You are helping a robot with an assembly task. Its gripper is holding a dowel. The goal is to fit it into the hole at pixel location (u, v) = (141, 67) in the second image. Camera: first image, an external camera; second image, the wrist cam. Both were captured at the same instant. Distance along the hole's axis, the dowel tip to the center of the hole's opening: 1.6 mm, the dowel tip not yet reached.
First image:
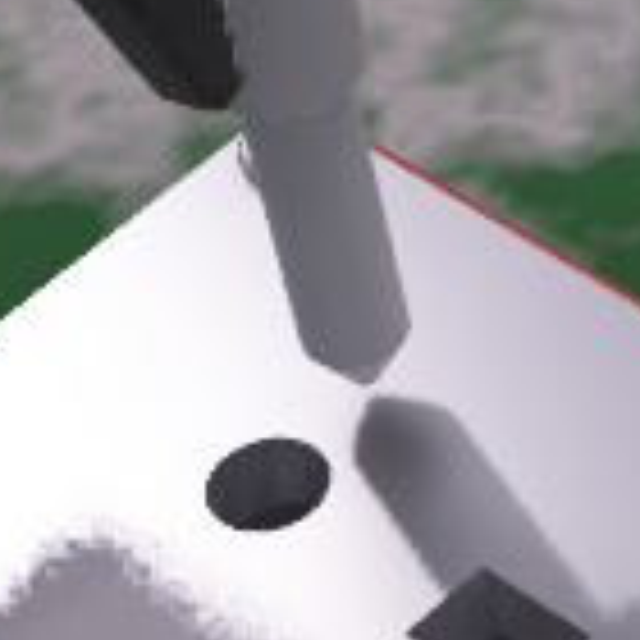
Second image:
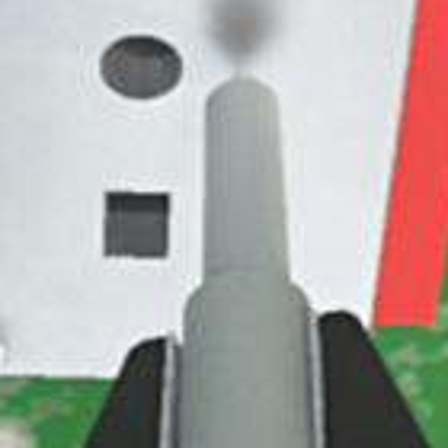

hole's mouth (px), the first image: (267, 484)
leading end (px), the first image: (367, 377)
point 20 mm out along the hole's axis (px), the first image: (211, 295)
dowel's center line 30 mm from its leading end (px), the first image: (291, 80)
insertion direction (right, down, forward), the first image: [0.15, 0.65, 0.74]
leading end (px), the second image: (241, 77)
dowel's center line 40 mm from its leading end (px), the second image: (249, 396)
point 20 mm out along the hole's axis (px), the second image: (128, 203)
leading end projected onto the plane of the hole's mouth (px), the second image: (241, 67)
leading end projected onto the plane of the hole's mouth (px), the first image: (370, 391)
